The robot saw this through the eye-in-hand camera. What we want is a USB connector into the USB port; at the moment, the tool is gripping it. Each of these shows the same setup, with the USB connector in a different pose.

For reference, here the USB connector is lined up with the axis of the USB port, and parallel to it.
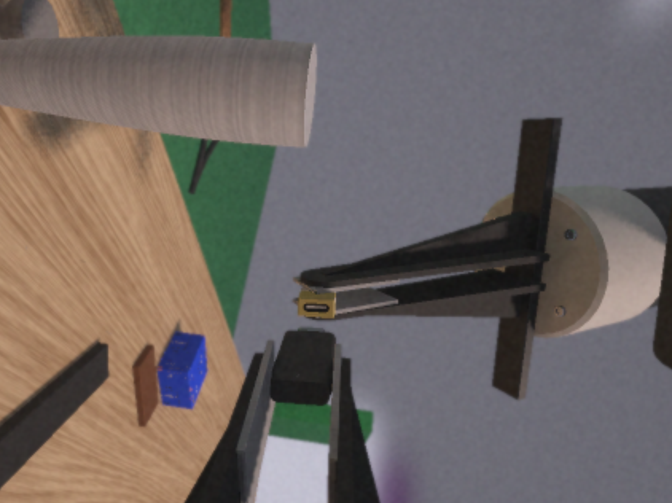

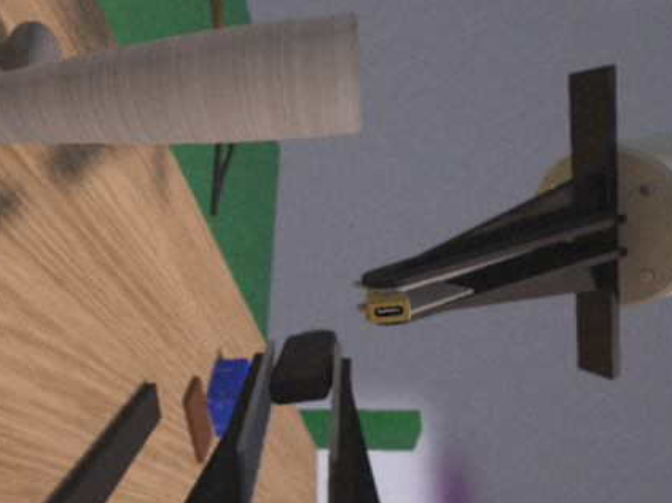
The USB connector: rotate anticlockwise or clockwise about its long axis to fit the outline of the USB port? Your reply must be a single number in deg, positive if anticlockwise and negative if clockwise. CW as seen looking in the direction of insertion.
-4
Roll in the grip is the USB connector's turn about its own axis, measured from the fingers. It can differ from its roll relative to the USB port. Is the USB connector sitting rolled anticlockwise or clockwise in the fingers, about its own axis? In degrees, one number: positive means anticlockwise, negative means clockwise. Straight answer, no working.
13
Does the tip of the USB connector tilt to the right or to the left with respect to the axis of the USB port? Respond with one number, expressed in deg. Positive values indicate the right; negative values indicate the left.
2

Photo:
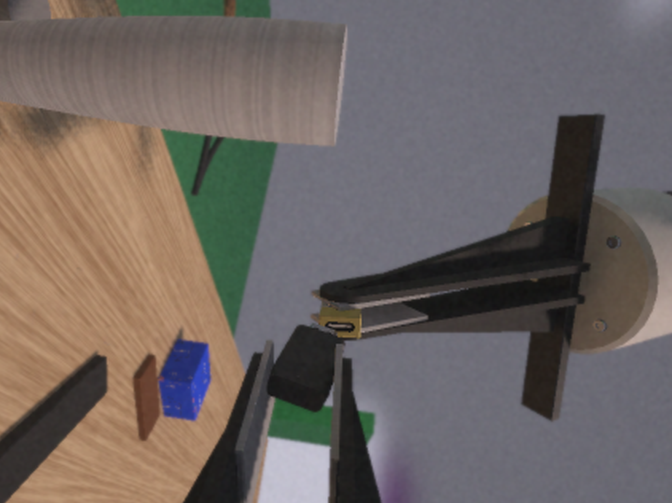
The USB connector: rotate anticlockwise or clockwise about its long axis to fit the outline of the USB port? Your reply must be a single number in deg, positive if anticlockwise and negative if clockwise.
14
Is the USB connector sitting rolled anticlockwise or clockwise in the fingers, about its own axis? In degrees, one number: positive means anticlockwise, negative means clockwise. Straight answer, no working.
-14
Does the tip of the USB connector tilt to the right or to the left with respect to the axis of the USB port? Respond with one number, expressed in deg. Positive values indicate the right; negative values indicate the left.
7

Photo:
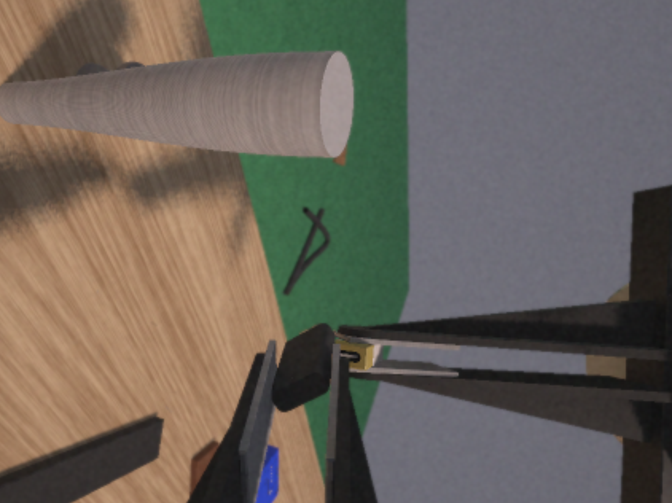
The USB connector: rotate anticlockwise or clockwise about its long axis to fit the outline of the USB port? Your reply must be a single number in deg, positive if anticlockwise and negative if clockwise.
-32
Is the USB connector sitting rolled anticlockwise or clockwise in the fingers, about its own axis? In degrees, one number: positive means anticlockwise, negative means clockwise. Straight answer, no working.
32
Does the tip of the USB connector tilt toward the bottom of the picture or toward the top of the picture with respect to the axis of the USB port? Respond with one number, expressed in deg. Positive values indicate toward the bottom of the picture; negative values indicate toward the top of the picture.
-22

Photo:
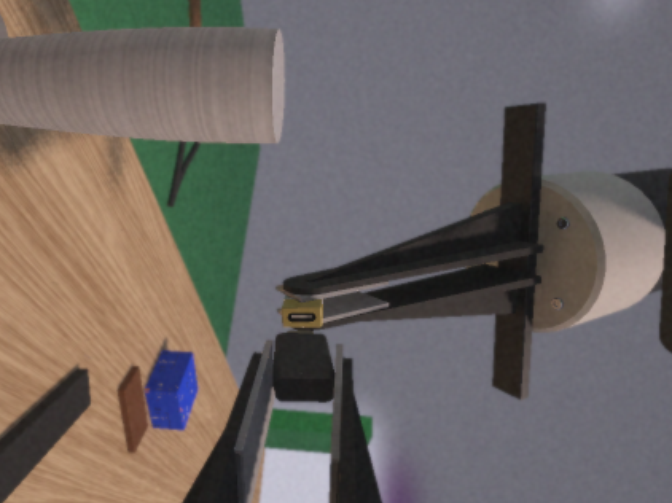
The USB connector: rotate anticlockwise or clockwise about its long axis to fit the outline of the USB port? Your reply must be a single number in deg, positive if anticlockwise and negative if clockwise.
3
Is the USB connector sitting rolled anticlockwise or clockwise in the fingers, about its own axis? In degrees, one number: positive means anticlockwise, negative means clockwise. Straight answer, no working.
0
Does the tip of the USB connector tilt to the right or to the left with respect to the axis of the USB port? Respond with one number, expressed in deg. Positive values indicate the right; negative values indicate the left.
-5

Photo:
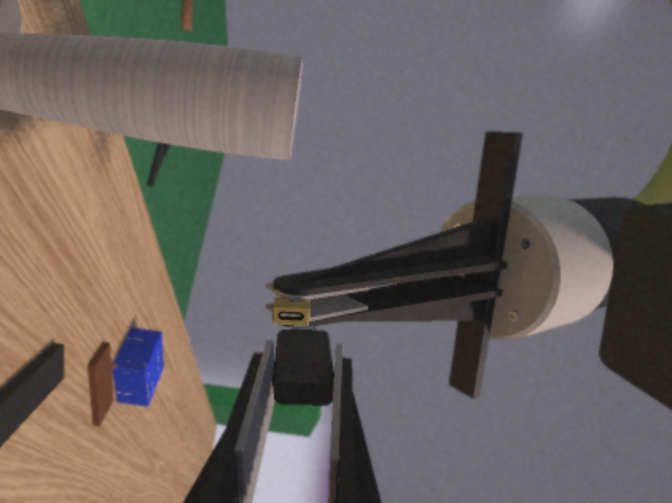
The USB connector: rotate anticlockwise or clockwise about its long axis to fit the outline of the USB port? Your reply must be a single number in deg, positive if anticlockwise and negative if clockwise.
-2
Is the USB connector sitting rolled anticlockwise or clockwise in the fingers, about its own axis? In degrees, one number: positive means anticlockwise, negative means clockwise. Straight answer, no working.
0
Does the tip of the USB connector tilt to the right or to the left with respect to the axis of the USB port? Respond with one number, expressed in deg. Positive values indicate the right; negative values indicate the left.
0

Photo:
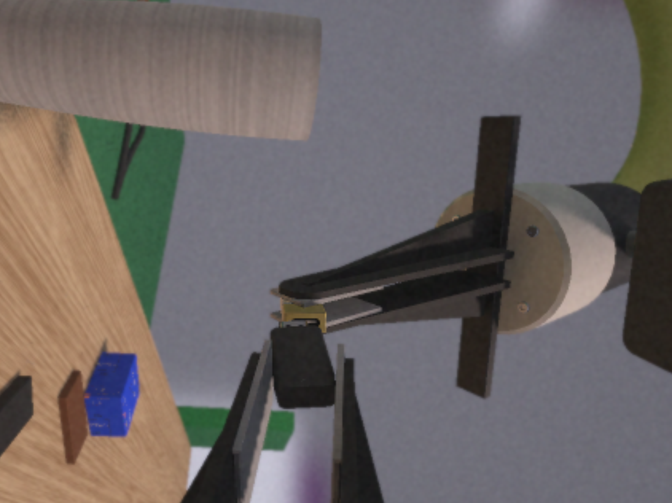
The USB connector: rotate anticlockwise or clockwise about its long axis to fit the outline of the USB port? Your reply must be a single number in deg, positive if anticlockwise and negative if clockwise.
-2
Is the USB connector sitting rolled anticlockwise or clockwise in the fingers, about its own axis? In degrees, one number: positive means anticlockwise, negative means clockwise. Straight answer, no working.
1

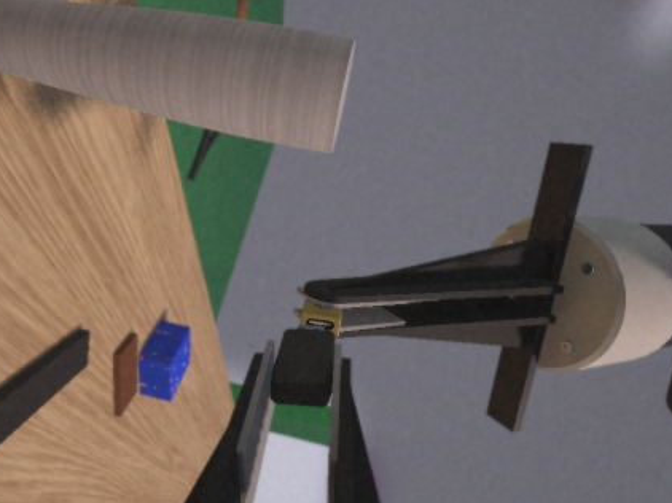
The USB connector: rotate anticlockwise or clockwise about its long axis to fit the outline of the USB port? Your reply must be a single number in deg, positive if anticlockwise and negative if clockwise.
-6
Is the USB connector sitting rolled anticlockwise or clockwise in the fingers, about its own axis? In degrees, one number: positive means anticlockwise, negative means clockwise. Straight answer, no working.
0
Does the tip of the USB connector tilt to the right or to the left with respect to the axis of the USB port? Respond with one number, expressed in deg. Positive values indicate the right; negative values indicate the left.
-1
